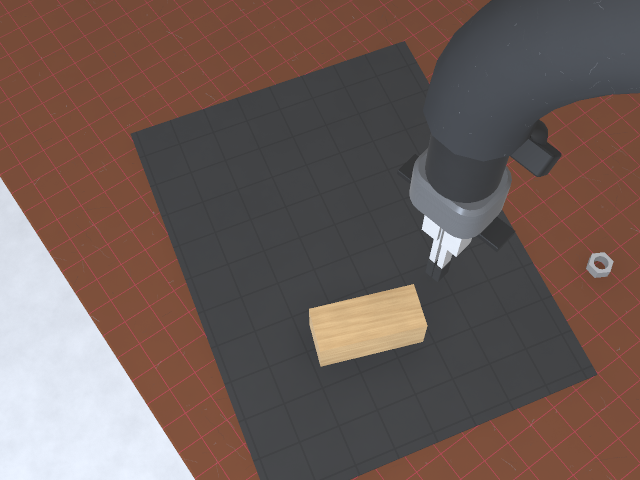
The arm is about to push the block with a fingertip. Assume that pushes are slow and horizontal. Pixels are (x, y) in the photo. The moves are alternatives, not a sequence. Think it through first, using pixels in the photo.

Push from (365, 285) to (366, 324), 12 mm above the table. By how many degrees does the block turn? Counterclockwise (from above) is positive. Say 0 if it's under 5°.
Center of mass: (366, 325)
The line of the push goes through the center of mass.
That leaves almost no lever to turn it.
Answer: 0

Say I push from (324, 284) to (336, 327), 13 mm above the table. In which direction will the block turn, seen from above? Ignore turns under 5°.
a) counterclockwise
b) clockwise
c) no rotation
Center of mass: (366, 325)
Looking along the push, its line passes 24 mm right of the center of mass.
Pushing on the right turns it counterclockwise.
Answer: a

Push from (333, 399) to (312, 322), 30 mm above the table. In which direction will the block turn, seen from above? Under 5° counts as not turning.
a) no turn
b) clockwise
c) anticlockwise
Center of mass: (366, 325)
Looking along the push, its line passes 44 mm left of the center of mass.
Pushing on the left turns it clockwise.
Answer: b

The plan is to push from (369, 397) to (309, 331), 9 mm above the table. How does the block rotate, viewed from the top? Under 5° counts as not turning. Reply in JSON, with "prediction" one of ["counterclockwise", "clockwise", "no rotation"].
Center of mass: (366, 325)
Looking along the push, its line passes 38 mm left of the center of mass.
Pushing on the left turns it clockwise.
Answer: {"prediction": "clockwise"}

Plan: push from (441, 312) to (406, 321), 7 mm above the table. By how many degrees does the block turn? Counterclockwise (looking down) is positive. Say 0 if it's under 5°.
Center of mass: (366, 325)
The line of the push goes through the center of mass.
That leaves almost no lever to turn it.
Answer: 0
